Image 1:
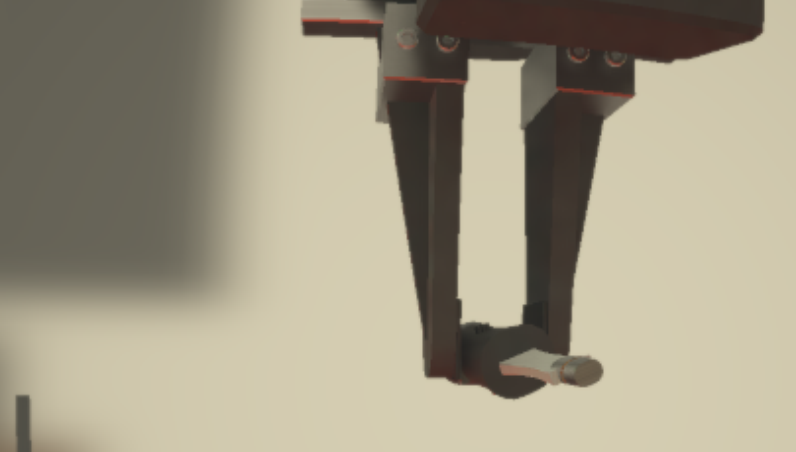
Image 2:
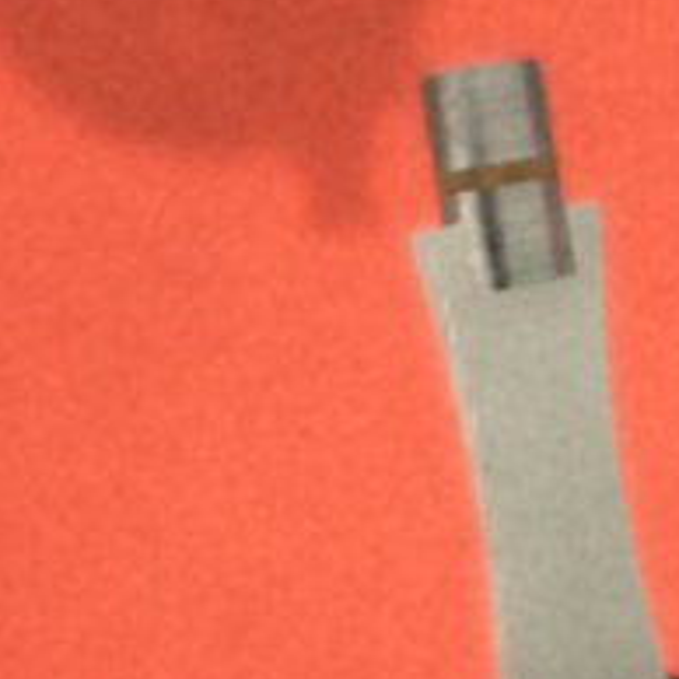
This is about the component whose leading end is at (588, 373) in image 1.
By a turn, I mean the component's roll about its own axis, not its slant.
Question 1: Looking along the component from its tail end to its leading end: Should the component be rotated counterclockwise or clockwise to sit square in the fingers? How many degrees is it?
22° counterclockwise
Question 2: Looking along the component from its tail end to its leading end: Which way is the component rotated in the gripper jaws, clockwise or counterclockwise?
clockwise
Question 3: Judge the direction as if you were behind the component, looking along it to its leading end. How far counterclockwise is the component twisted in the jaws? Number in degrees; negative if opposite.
-22
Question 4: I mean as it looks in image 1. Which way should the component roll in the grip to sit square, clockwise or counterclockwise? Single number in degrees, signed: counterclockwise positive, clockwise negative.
-22
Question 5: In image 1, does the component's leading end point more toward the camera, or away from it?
toward
